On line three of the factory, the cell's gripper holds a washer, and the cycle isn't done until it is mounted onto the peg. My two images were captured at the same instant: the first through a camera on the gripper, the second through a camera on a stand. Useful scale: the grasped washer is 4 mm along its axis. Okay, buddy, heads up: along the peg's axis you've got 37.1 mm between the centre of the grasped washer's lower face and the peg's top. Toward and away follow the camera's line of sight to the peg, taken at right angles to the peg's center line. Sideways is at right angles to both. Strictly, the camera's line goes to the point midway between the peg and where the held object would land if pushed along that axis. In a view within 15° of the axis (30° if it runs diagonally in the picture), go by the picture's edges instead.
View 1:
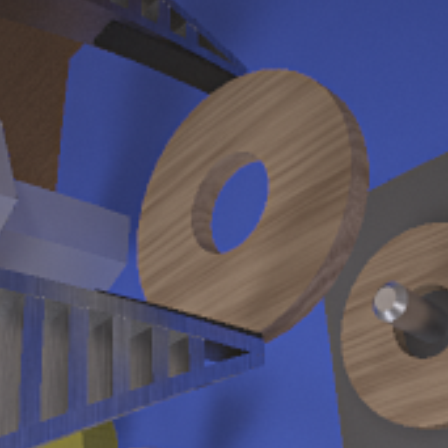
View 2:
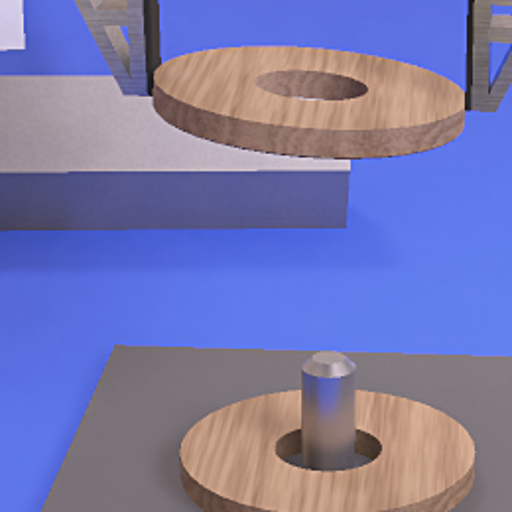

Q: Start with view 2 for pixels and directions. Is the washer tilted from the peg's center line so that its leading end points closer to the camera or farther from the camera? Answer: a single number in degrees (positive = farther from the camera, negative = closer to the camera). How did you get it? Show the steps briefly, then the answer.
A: If it were straight, the washer would be seen about 74° from end-on
It's seen about 74° from end-on
Its rear end leans 74 - 74 = 0°
=> 0
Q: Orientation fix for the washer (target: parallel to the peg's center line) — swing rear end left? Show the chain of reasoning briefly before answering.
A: Leading end at (309, 113)
10 mm back along its center line: (314, 45)
If it were straight, that would be at (309, 44)
The difference has a component of 4.7 px right
At about 7.1 px/mm, that's 4.7 / 7.1 = 0.7 mm
Its rear end leans asin(0.7 / 10) = 4° that way, so its leading end points left
=> Yes
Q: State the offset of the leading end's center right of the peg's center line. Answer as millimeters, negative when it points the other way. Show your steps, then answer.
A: Leading end at (309, 113), peg at (328, 357)
Gap along the axis ≈ 37.1 mm
Pushed straight on, it lands at (308, 352)
Its miss has a component of 19.8 px left
Scale that way ≈ 6.73 px/mm
Offset = 19.8 / 6.73 = 2.9 mm
=> -2.9
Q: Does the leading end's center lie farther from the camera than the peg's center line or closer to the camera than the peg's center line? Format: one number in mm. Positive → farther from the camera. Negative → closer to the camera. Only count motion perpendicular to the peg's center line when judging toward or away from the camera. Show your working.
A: View 2: leading end at (309, 113), peg at (328, 357)
View 1: leading end at (247, 209), peg at (385, 299)
Let g be the gap along the axis, d the offset away from view 2's camera, and s the offset to the right in view 2
s ≈ -2.9 mm
In view 2 it looks 34.9 mm out along the axis: 0.92 g + 0.39 d = 34.9
In view 1 it looks 24.2 mm out along the axis: 0.63 g - 0.52 d - 0.57 s = 24.2
Solving: g = 37.2 mm, d = 1.7 mm
=> 1.7
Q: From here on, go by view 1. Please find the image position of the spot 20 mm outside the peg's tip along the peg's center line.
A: (316, 264)
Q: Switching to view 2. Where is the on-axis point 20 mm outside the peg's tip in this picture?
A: (329, 230)
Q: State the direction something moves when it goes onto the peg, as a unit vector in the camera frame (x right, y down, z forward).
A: [-0.03, 0.94, 0.35]
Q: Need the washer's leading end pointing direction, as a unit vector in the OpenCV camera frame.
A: [-0.09, 0.94, 0.34]
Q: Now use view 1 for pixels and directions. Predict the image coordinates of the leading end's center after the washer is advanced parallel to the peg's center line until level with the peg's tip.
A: (389, 282)
